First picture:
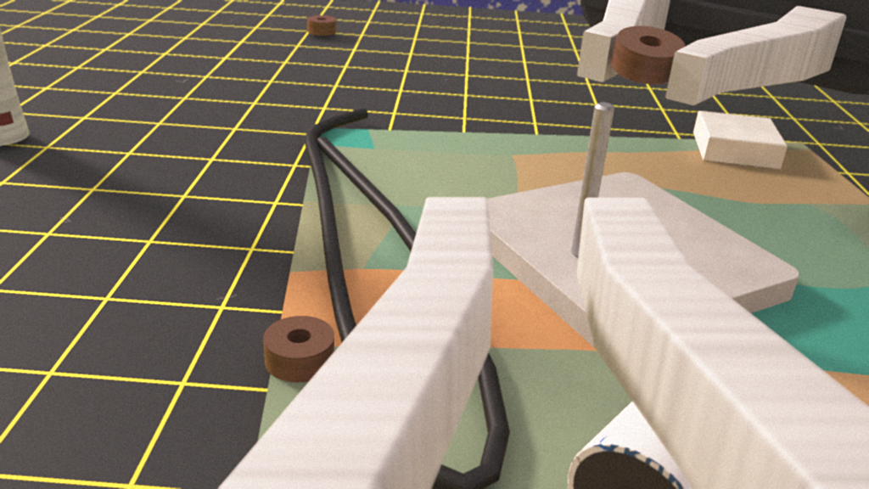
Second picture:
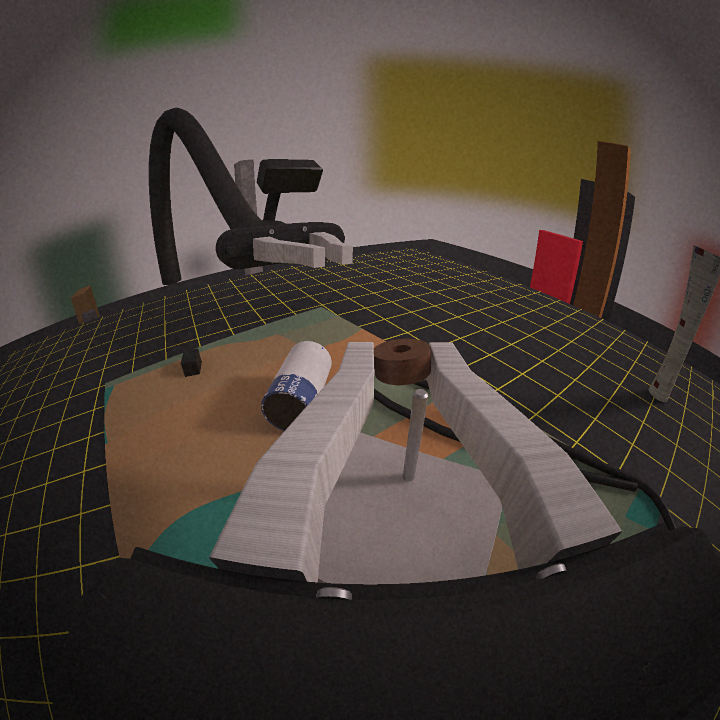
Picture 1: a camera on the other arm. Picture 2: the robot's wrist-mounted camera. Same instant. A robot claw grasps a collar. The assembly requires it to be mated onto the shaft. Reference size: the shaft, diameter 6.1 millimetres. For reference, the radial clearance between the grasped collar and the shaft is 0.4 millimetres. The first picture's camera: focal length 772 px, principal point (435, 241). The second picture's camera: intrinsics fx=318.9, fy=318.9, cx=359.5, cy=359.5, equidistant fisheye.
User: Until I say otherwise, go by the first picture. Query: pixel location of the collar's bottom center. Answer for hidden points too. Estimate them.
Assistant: (643, 68)

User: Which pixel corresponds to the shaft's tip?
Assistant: (605, 104)

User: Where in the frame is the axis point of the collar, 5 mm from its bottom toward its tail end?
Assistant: (647, 53)

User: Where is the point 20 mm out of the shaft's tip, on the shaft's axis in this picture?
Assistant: (615, 41)

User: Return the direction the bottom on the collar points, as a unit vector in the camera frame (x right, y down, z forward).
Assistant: [-0.07, 0.75, 0.66]

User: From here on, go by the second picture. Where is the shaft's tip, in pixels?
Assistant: (420, 392)

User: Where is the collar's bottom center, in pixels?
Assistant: (403, 372)

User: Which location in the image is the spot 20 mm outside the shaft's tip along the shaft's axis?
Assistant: (426, 348)

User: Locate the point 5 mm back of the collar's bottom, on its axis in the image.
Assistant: (401, 359)

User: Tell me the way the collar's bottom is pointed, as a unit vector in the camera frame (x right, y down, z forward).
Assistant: [0.14, 0.91, 0.38]

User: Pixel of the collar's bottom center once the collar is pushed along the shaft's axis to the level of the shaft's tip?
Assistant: (400, 399)

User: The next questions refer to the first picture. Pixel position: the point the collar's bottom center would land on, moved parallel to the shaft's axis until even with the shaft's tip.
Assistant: (635, 107)

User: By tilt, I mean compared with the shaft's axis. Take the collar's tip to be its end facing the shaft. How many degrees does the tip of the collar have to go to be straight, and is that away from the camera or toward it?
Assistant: 11°, toward the camera

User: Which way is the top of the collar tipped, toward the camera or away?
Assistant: toward

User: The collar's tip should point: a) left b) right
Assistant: b

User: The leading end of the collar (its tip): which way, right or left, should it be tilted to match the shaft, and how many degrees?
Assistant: Right, 4°
